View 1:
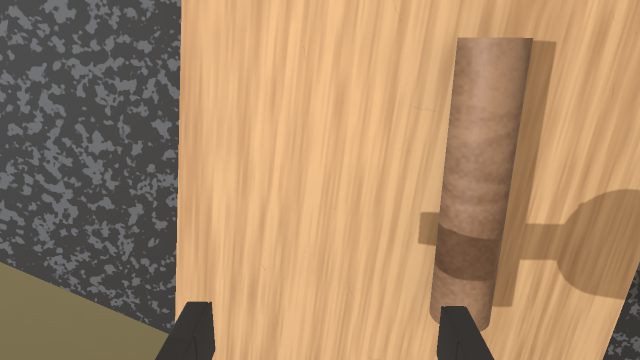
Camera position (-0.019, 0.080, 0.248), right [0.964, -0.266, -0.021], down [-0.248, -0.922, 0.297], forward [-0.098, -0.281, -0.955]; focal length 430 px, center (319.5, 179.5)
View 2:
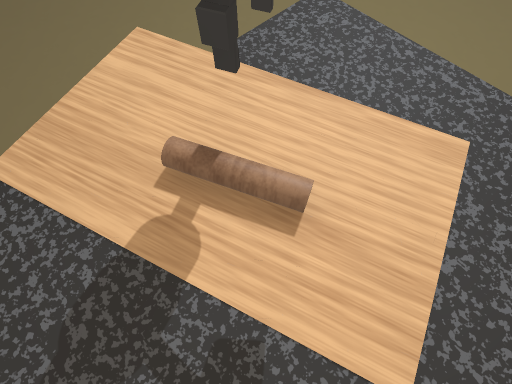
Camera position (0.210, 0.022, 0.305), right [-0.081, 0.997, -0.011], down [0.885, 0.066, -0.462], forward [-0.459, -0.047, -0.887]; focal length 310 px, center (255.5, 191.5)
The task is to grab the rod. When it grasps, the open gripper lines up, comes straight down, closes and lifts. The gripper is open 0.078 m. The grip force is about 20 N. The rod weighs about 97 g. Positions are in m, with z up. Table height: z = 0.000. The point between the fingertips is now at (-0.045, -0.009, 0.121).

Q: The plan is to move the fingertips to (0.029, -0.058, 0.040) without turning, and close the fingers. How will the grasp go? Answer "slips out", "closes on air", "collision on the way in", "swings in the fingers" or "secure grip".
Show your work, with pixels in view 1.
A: Open fingertips: (410, 278) and (555, 280)
Their height above the table: 0.040 m
Way in: clear.
Between the pads: nothing. They close 0.005 m short of it.
Answer: closes on air

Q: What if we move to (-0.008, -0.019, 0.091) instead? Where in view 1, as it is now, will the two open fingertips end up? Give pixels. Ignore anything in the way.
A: (324, 280) and (514, 283)

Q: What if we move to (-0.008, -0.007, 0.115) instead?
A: (312, 287) and (536, 291)

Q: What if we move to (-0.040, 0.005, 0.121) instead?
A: (212, 286) and (444, 290)

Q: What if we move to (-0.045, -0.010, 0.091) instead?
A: (233, 283) and (421, 286)

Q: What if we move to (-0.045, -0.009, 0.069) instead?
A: (242, 256) and (411, 259)

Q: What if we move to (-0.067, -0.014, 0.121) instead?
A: (159, 349) and (379, 353)
